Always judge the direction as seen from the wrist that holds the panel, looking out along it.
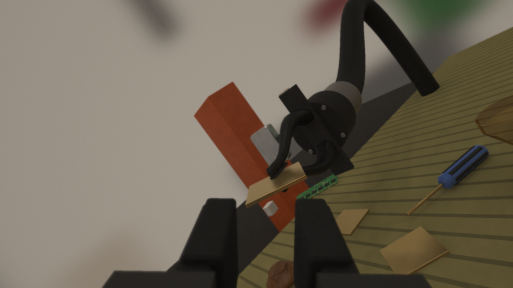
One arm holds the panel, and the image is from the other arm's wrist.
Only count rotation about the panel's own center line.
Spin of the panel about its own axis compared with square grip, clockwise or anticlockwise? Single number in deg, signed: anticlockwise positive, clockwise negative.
8

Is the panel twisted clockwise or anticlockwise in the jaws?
Anticlockwise
